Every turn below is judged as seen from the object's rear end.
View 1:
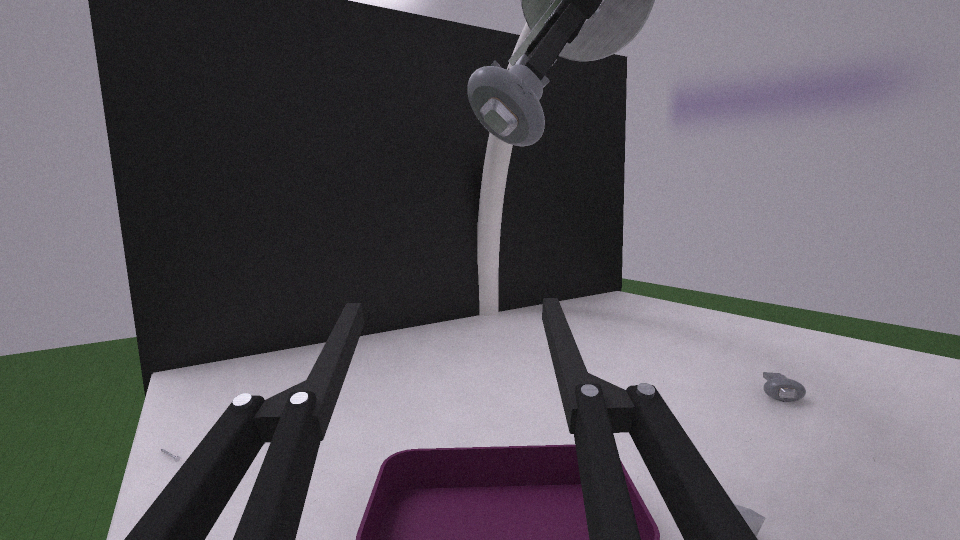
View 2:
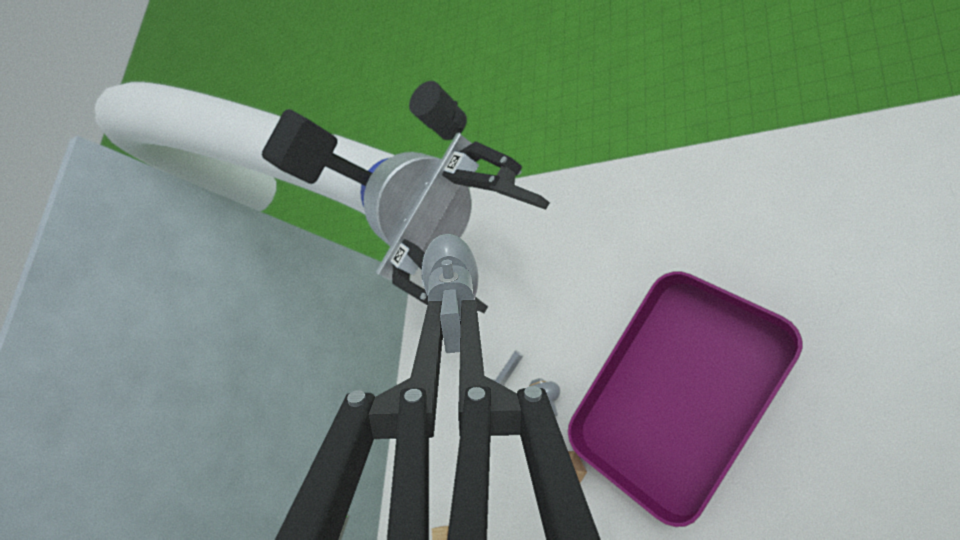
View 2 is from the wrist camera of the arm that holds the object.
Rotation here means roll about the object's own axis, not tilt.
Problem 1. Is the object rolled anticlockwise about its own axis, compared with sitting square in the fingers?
Yes
